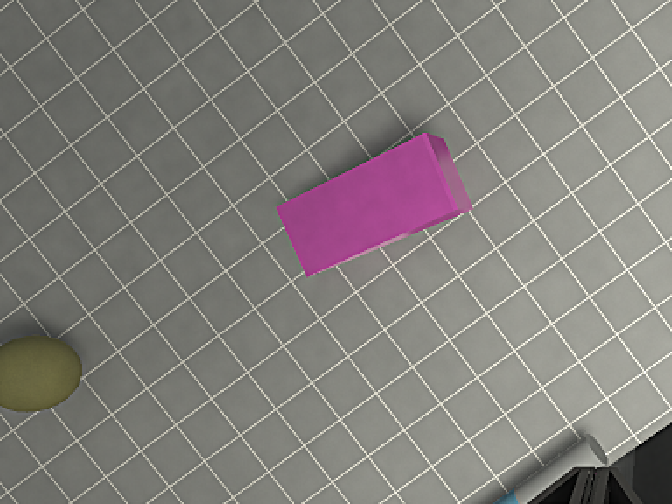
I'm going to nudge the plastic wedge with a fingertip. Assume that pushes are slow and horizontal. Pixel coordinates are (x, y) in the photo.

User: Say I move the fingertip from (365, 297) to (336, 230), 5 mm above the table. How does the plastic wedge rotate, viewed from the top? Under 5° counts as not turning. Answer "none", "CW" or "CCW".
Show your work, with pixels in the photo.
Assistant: In the photo, it goes mostly up.
The center of mass is at (390, 199).
The push's line passes left of the center of mass.
Pushing up, left of the center of mass, turns it clockwise.
Answer: CW
